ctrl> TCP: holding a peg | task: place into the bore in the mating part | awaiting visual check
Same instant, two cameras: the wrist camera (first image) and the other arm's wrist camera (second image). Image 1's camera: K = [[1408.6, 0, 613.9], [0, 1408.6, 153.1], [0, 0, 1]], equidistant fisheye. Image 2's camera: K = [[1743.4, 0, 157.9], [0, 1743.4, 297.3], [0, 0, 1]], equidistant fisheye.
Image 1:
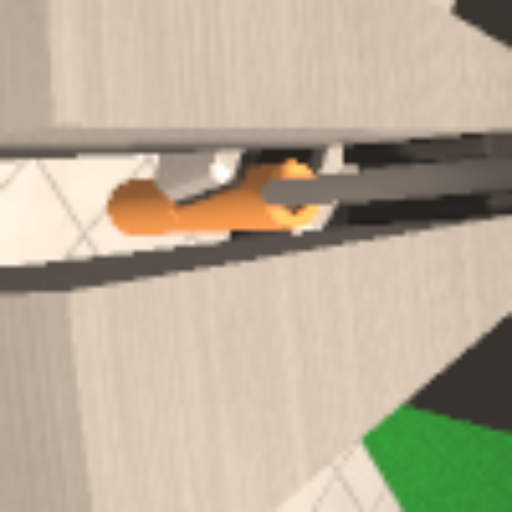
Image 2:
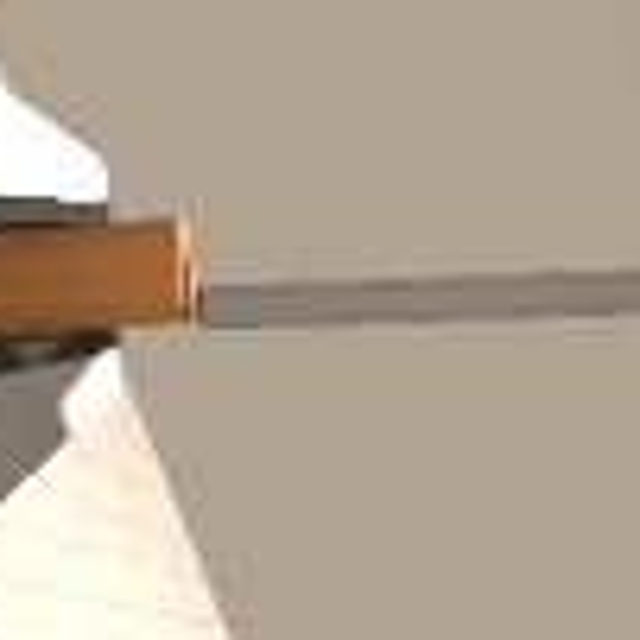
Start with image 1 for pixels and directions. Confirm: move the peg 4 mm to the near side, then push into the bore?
No. That move goes the wrong way. Swing the peg's tail end 3° to the far side, pivoting on its leading end. Shift the peg 4 mm to the far side. Then slide it straight in.
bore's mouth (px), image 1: [293, 195]
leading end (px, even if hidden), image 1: [272, 193]
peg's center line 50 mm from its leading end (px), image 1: [486, 174]
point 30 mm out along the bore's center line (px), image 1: [419, 185]
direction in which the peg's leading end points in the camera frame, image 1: [-0.69, 0.07, 0.72]
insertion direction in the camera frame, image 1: [-0.73, 0.07, 0.68]
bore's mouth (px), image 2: [184, 269]
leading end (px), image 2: [198, 308]
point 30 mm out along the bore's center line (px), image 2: [510, 244]
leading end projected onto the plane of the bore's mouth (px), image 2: [190, 308]
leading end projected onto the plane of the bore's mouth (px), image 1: [269, 194]
